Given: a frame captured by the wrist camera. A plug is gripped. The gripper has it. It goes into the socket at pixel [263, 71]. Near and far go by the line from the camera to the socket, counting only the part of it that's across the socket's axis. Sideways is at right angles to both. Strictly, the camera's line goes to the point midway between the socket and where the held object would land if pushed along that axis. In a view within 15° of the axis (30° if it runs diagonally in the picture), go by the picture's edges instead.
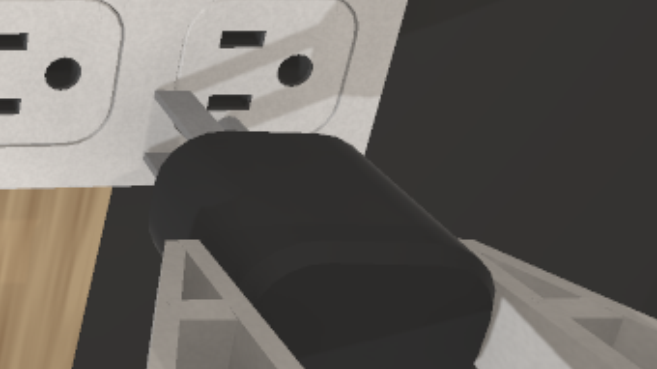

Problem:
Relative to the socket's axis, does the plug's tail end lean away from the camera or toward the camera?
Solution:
toward
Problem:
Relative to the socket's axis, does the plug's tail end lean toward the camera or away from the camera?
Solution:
toward
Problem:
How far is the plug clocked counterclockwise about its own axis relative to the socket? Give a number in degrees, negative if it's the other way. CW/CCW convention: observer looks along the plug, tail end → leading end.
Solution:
-1
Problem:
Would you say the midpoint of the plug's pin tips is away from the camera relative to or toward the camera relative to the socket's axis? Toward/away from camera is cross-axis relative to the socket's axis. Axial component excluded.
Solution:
toward
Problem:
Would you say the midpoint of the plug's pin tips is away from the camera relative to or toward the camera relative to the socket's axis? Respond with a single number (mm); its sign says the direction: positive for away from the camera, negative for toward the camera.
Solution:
-2
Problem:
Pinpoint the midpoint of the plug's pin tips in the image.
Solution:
(193, 125)
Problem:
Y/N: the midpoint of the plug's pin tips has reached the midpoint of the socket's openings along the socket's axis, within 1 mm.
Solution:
yes
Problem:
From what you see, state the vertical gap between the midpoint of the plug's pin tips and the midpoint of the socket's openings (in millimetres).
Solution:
1 mm
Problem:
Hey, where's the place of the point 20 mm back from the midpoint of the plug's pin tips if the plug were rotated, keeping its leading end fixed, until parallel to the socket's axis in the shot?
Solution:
(262, 202)
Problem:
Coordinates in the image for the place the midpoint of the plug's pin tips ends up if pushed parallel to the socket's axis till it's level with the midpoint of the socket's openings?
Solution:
(191, 122)
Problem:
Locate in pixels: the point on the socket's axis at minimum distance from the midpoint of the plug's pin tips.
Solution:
(266, 73)
